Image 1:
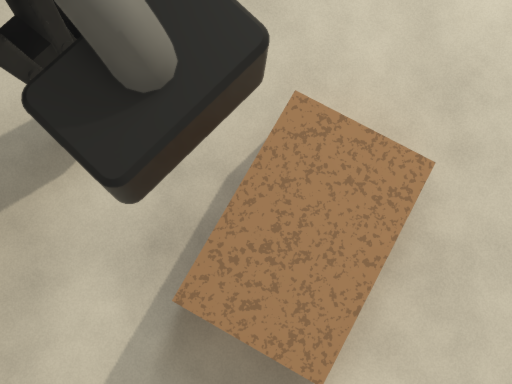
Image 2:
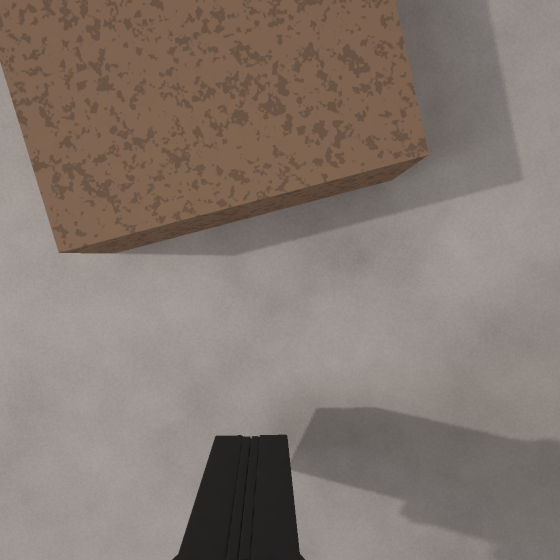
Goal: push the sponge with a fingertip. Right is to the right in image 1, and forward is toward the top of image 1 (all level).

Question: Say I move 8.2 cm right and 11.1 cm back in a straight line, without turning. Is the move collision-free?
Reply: No.
